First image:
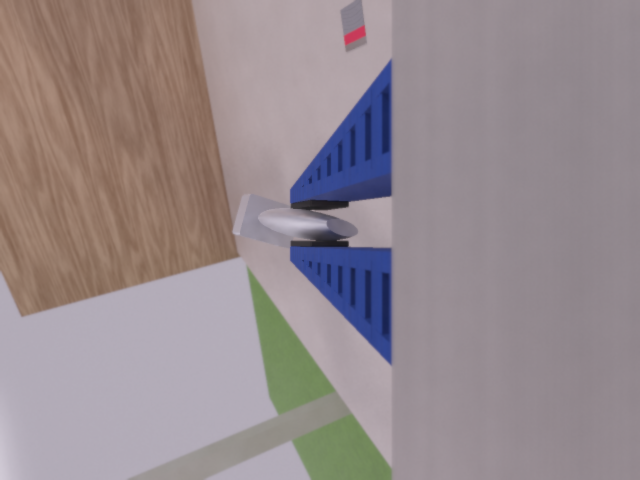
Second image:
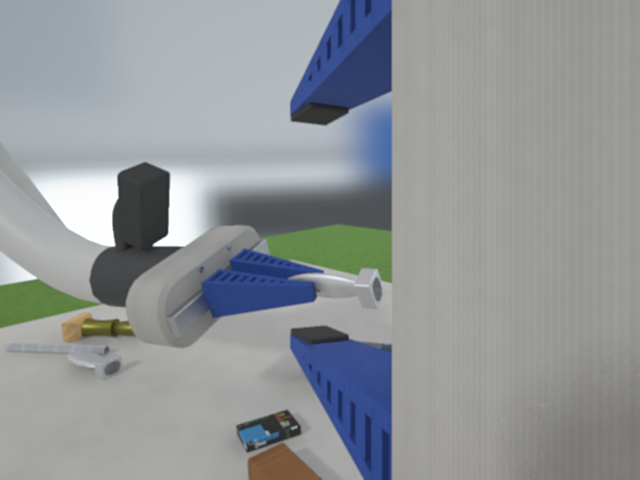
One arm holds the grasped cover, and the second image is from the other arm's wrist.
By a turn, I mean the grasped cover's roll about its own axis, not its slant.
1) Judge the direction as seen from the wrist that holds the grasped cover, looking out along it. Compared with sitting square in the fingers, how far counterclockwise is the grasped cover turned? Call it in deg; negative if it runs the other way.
-15
